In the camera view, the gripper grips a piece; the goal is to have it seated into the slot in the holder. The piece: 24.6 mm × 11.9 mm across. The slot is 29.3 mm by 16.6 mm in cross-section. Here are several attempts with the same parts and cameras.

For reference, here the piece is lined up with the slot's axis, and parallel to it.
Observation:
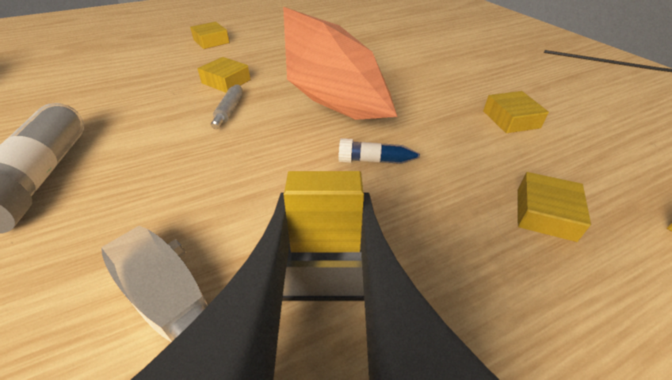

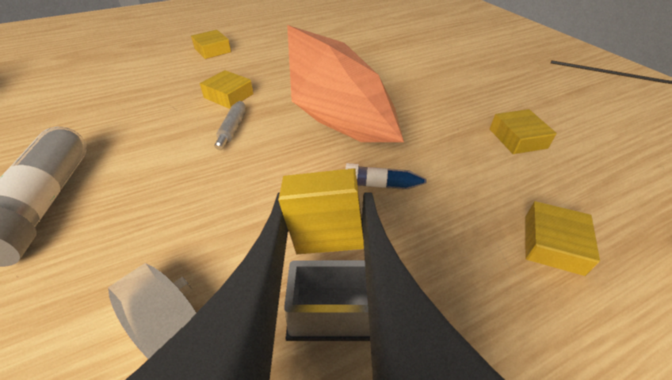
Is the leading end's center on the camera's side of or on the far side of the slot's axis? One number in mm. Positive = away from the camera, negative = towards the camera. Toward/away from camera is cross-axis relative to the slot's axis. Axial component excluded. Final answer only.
11

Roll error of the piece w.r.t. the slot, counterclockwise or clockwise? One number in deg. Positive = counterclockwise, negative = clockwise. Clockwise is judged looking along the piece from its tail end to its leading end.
0

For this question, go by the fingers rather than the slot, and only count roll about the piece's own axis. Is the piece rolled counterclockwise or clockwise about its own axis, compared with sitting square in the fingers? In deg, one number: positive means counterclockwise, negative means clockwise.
0

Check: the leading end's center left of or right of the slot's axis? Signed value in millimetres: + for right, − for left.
-1

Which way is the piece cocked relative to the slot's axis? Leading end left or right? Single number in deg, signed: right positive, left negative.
8
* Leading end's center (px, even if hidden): [330, 240]
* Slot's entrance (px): [333, 284]
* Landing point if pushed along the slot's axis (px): [330, 261]

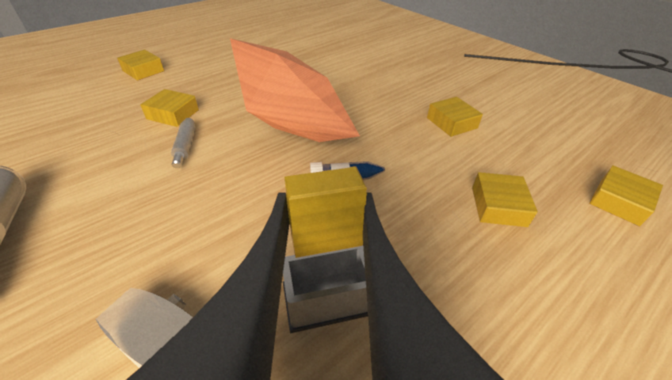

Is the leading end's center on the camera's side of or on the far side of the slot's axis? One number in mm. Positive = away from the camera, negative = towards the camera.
1

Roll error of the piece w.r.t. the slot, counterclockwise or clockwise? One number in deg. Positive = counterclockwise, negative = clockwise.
0

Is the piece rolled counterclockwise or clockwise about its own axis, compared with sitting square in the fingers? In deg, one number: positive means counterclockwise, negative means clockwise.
13

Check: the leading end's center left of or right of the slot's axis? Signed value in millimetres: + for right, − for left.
0

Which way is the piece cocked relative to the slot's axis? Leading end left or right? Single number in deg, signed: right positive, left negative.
0
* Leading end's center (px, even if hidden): [326, 241]
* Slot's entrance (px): [327, 270]
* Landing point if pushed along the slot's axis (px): [326, 268]

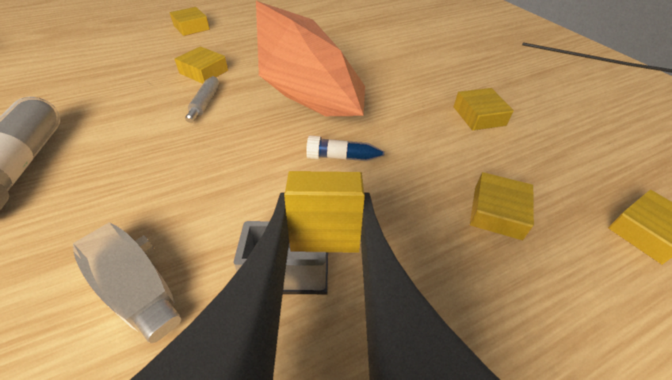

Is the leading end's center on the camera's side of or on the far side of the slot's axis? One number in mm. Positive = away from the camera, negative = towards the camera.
-8

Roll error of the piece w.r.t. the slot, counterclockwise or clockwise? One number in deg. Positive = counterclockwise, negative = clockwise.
0

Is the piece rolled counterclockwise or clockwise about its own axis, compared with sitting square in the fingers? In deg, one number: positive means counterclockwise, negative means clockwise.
0

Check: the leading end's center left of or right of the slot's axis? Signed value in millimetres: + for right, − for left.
16

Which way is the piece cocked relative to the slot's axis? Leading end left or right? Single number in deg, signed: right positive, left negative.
0
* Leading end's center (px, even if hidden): [325, 240]
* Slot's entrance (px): [282, 242]
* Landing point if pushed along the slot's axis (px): [325, 255]

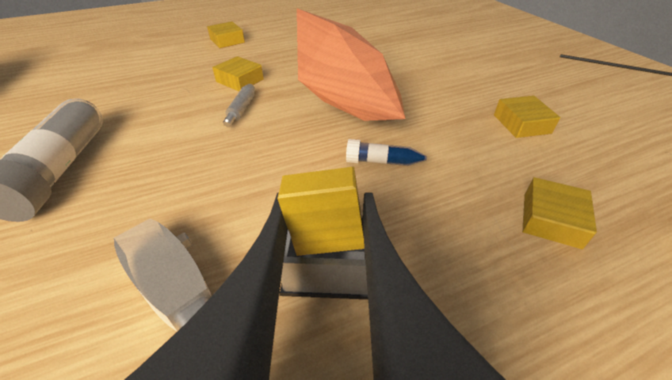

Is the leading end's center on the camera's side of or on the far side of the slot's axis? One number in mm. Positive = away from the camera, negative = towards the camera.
-3

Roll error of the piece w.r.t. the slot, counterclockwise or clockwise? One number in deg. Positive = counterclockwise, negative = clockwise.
3

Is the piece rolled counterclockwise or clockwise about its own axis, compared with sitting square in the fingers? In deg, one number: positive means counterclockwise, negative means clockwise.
0

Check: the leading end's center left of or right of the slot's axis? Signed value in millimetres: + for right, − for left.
1

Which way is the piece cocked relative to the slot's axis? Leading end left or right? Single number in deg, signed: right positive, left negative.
9
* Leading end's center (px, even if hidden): [331, 241]
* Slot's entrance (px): [328, 241]
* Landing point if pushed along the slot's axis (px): [331, 246]

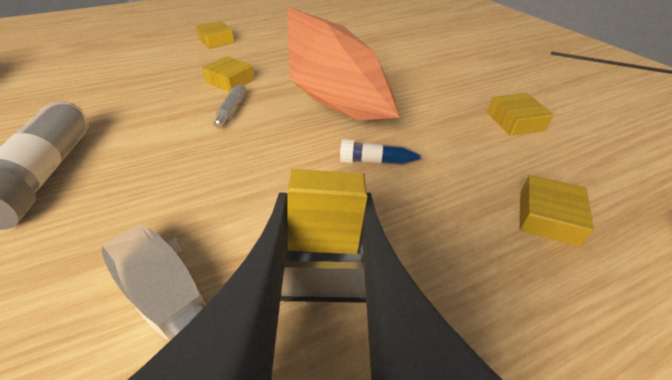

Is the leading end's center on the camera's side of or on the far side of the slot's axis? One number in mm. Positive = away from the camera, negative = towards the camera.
0

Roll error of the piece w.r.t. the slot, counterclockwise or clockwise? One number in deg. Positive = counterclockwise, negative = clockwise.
1

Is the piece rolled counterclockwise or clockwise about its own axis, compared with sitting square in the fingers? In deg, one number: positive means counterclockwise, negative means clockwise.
0

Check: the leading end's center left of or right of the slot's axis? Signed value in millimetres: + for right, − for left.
0

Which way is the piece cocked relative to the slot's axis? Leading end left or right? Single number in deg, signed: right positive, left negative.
-5
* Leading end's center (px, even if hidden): [322, 241]
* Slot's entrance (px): [324, 244]
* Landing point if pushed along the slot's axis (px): [322, 243]
